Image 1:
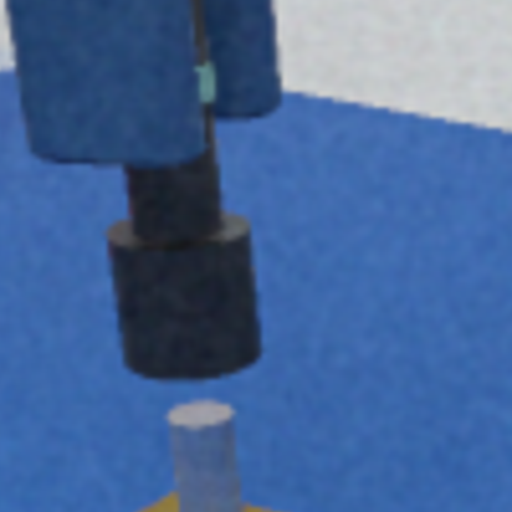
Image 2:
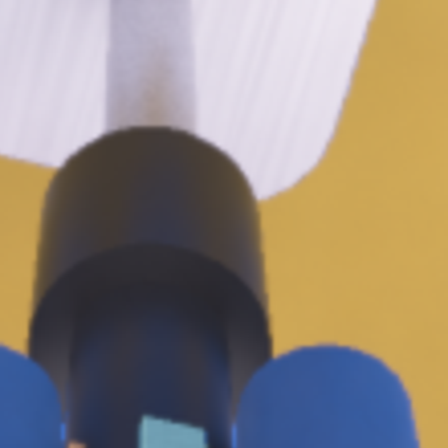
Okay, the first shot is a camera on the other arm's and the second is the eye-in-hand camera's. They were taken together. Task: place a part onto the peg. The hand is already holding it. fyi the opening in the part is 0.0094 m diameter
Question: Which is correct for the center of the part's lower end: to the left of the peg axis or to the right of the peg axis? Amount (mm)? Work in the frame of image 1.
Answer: 0.0 mm
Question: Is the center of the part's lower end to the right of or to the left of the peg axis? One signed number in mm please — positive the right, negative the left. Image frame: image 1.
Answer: 0.0
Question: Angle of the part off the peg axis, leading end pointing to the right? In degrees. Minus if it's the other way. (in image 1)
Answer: 0
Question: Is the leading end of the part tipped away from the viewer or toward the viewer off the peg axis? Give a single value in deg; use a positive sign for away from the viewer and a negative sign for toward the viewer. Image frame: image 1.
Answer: 0
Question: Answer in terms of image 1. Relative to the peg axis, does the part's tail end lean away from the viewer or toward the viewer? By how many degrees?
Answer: 0 degrees
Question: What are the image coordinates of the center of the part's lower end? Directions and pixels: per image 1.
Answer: [193, 357]
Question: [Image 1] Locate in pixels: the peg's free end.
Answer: [200, 414]
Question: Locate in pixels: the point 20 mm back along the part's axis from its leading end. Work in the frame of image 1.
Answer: [175, 205]
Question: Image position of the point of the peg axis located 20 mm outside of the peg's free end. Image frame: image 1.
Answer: [183, 267]
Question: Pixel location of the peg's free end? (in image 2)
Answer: [150, 170]
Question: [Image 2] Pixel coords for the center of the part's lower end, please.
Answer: [150, 221]
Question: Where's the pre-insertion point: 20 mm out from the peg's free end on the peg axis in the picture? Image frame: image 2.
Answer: [149, 309]
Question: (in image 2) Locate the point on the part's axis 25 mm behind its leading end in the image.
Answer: [149, 421]
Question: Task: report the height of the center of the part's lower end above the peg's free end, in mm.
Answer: 8.0 mm
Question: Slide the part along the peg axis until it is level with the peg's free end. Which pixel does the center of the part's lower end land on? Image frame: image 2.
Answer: [150, 170]
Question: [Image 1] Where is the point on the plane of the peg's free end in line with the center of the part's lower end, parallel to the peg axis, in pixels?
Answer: [200, 414]
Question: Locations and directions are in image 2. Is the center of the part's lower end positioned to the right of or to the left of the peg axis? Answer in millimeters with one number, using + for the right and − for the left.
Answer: 0.0
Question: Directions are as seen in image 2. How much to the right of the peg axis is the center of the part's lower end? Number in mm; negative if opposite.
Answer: 0.0
